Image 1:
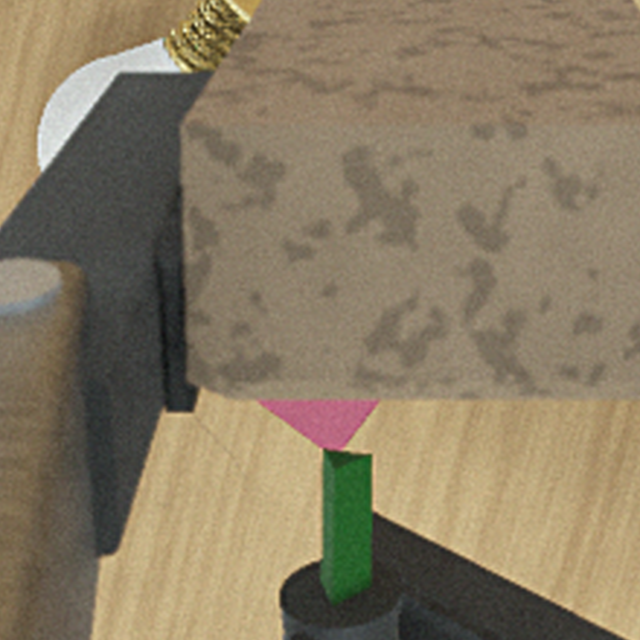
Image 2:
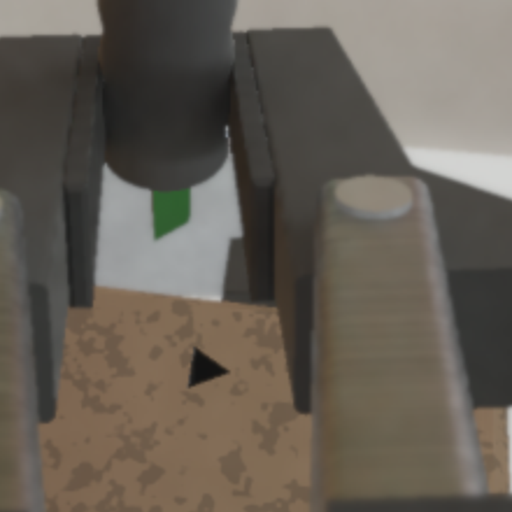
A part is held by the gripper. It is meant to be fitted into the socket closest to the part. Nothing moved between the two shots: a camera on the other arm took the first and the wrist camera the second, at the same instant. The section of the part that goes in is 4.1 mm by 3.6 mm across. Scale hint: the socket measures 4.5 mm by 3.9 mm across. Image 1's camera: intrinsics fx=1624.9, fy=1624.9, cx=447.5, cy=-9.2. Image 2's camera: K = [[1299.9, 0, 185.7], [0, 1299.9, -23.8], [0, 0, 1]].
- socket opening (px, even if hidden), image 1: (385, 232)
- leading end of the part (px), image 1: (343, 457)
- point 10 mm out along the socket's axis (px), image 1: (386, 363)
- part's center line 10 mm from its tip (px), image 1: (341, 578)
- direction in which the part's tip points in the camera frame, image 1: [0.02, -0.99, -0.15]
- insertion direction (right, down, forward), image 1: [0.00, -0.99, -0.17]
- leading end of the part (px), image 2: (165, 224)
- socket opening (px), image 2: (204, 368)
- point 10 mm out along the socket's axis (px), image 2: (204, 315)
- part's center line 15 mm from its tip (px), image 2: (166, 119)
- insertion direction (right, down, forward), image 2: [0.01, 0.72, 0.69]
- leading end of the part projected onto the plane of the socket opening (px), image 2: (168, 333)
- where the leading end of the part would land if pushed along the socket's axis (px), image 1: (340, 215)
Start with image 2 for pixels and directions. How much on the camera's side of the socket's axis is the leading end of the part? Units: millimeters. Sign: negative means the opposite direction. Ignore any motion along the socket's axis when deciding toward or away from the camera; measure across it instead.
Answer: -4.2
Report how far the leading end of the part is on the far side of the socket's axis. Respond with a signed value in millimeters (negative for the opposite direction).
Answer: 4.2
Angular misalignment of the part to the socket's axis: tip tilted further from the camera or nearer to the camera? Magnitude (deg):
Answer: nearer, 1 degree
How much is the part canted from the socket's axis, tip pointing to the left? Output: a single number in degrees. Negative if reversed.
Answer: 1
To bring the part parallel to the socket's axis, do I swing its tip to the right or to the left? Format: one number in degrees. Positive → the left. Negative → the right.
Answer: -1
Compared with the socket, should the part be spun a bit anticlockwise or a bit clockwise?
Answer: clockwise
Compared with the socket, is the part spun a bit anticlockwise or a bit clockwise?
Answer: anticlockwise
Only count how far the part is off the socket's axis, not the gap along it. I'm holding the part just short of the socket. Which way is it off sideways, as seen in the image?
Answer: Left.
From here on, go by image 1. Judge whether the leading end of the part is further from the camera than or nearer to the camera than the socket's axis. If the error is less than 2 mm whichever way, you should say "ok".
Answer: further
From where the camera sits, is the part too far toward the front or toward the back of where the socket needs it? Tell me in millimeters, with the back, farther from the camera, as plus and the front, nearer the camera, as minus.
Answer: +4.4 mm
